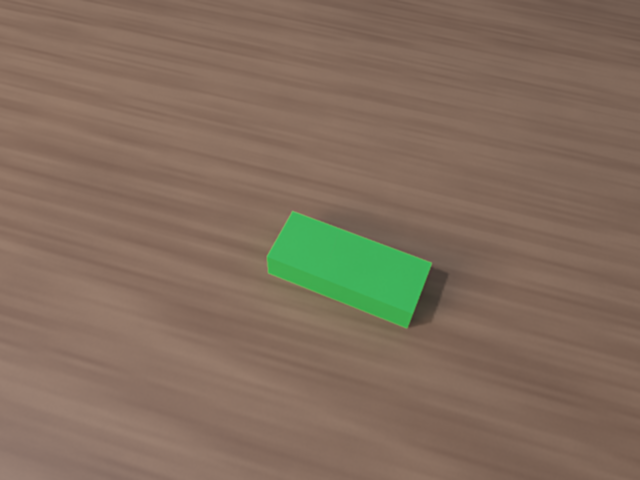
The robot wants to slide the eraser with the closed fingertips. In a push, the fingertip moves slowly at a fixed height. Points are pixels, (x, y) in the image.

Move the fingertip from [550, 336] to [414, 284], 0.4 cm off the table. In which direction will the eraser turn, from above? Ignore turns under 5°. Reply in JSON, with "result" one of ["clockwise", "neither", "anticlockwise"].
{"result": "neither"}
